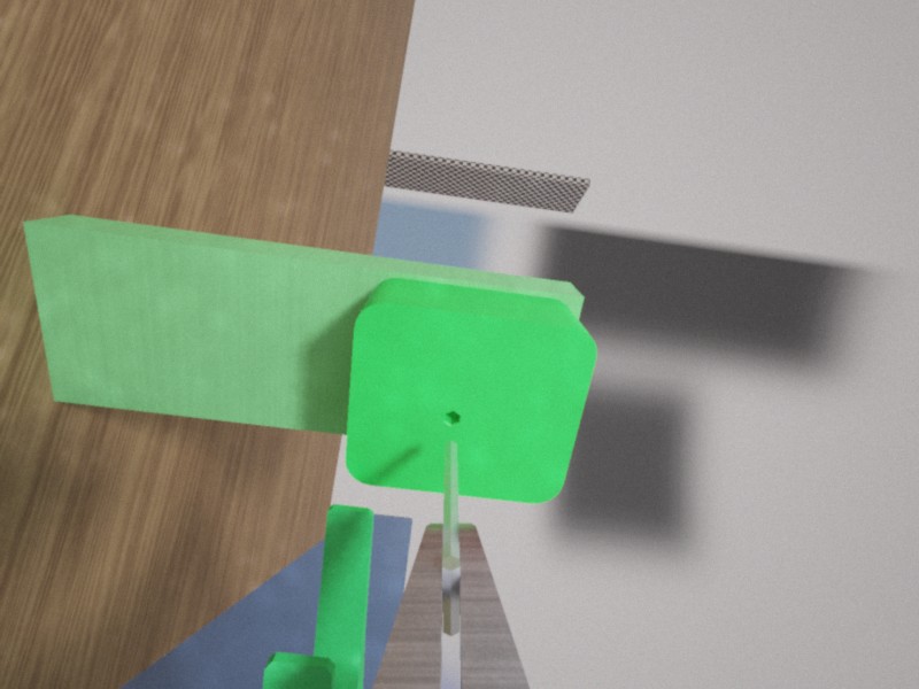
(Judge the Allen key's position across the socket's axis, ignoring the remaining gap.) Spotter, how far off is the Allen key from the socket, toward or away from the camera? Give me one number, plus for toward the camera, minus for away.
-2 mm

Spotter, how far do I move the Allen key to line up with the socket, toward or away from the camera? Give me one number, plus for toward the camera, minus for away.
+2 mm
